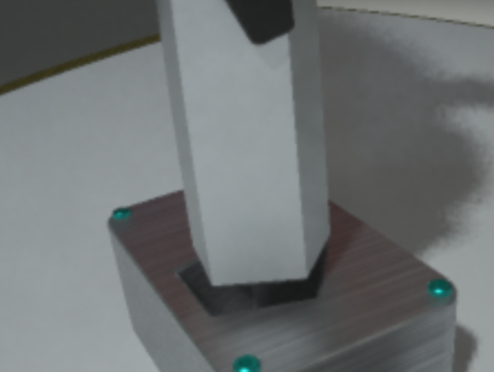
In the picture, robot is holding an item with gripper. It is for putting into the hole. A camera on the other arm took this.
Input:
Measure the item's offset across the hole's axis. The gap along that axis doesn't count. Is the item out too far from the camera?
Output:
No
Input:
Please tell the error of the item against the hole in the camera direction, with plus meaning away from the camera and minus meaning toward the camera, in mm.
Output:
-2.0 mm
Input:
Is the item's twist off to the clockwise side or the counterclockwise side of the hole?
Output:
clockwise
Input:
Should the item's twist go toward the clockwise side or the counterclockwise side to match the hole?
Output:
counterclockwise
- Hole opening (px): (254, 269)
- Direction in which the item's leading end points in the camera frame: [0.05, 0.81, 0.59]
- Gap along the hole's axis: 4.9 mm
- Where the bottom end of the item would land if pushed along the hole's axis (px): (263, 272)
